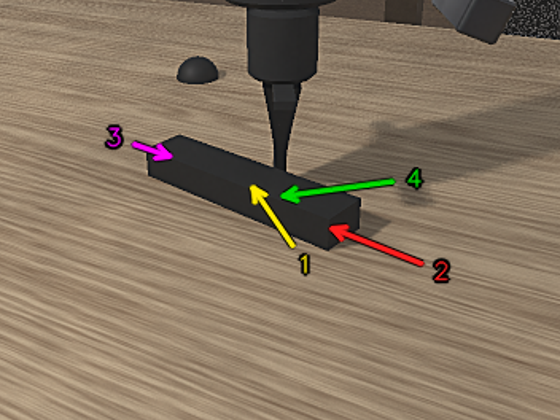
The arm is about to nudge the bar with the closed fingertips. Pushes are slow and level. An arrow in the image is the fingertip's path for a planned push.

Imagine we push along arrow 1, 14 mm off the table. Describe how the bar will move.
It slides, and turns counterclockwise by about 15° (seen from above).
